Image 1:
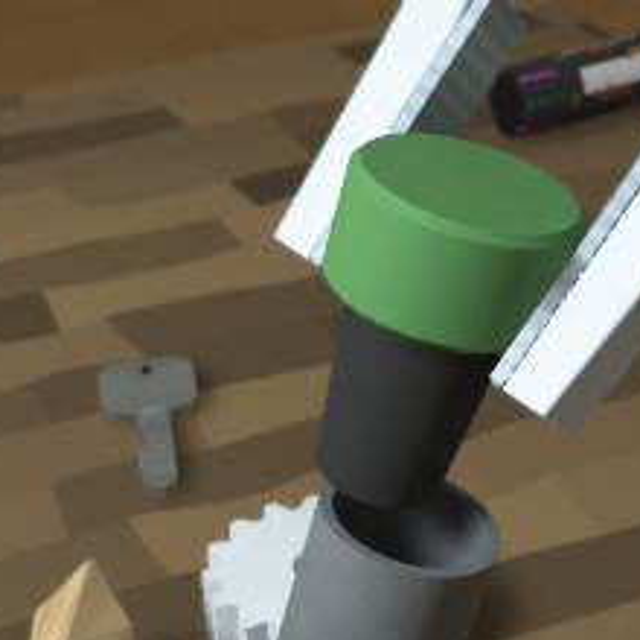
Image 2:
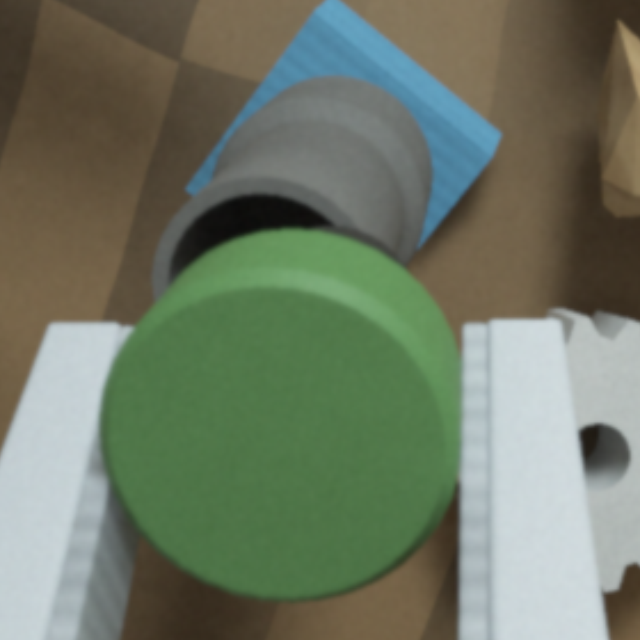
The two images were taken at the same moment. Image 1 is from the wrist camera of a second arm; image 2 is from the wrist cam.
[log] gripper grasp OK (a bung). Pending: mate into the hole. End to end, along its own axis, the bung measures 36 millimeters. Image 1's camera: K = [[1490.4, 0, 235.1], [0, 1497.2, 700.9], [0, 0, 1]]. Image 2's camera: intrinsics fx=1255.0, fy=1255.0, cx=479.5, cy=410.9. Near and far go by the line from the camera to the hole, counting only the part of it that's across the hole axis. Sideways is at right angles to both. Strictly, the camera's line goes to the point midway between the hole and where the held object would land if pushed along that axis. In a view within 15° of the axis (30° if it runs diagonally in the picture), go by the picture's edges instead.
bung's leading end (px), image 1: (377, 471)
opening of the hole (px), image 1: (410, 518)
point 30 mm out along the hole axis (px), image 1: (492, 282)
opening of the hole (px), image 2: (266, 290)
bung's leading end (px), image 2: (336, 303)
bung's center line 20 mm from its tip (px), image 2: (308, 373)
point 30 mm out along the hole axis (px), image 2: (199, 400)
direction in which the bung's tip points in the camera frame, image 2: [0.01, -0.36, 0.93]
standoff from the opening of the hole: 1.9 mm
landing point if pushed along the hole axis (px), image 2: (338, 298)
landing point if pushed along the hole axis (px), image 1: (373, 485)

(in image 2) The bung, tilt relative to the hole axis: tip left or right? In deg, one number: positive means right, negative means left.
0

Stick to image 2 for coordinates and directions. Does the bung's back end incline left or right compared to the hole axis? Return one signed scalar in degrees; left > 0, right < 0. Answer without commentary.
0

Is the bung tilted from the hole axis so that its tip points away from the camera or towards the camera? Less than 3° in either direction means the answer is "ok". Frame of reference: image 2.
ok

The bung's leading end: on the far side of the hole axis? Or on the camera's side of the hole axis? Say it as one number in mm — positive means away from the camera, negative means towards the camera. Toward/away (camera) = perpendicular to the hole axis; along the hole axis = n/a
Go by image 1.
4.5

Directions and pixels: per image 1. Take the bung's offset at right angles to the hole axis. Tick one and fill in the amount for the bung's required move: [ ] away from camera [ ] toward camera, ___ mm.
Toward camera, 4.5 mm
